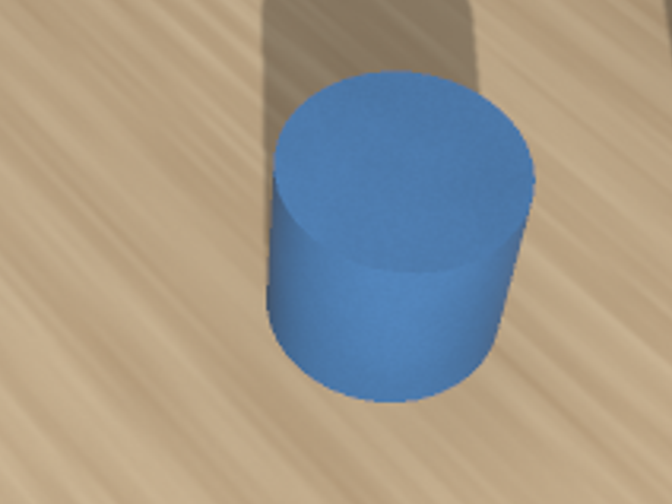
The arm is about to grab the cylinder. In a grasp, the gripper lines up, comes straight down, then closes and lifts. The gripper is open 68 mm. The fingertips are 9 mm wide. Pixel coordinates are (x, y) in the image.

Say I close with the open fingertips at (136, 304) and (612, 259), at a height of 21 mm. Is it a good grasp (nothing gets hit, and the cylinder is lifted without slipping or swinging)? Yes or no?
Yes
